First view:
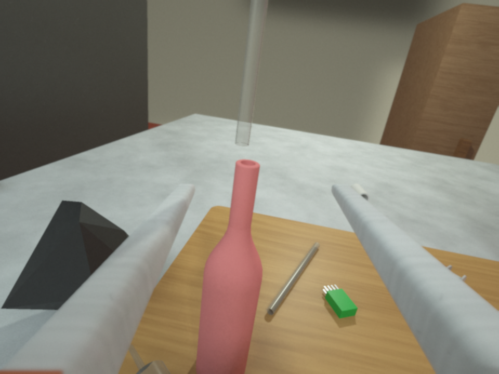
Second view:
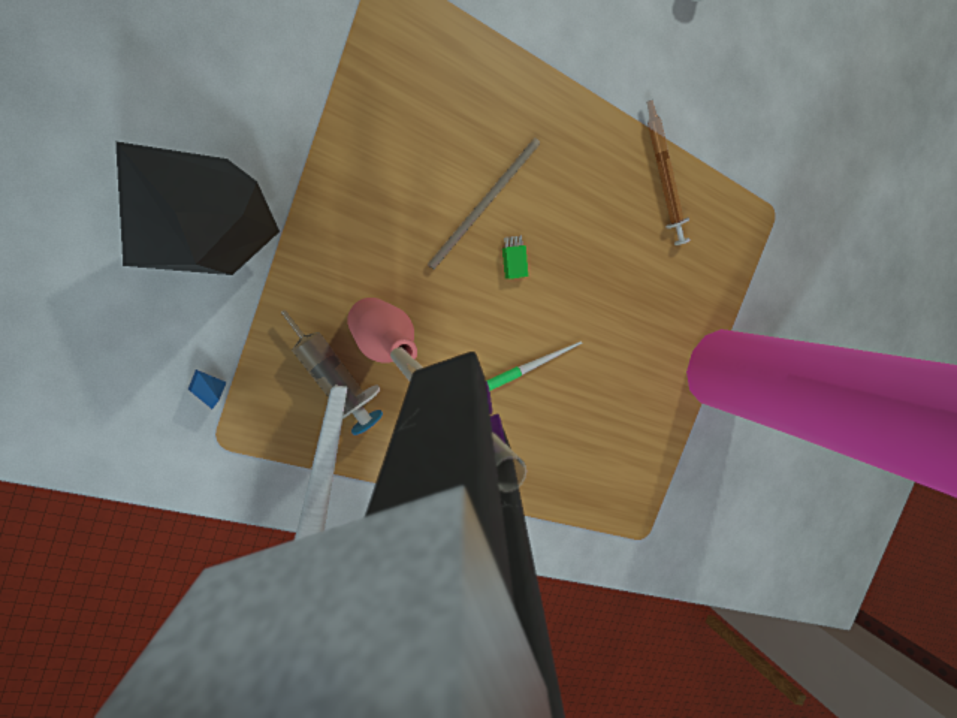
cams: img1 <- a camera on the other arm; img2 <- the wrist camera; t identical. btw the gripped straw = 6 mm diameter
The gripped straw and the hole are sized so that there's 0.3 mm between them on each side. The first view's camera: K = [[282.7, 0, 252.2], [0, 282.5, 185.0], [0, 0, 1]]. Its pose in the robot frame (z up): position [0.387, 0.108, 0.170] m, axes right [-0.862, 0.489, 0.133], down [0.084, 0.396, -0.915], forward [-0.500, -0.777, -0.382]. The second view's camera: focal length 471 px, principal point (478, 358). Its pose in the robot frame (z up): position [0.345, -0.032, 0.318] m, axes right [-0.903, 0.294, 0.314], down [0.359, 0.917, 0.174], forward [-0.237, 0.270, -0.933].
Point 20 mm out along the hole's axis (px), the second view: (413, 360)
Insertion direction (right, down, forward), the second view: [-0.31, -0.17, 0.93]
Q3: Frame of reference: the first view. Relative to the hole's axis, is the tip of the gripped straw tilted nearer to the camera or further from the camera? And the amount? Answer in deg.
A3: 0 deg
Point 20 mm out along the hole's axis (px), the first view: (254, 116)
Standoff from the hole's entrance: 8.0 mm
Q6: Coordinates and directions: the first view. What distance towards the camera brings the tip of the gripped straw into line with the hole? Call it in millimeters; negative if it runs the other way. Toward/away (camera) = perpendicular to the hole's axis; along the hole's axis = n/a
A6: -0.4
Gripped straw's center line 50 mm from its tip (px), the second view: (425, 384)
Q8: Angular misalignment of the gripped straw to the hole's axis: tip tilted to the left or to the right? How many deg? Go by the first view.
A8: 0 deg
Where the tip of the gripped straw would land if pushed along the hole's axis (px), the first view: (239, 162)
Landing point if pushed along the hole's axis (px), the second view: (395, 351)
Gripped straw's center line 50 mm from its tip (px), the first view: (258, 8)
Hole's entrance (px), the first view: (248, 163)
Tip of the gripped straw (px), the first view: (242, 144)
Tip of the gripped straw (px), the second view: (398, 355)
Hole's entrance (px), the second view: (404, 352)
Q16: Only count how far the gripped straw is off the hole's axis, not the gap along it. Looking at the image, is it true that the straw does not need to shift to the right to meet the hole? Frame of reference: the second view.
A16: No
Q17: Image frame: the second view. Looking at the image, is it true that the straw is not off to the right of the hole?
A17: Yes
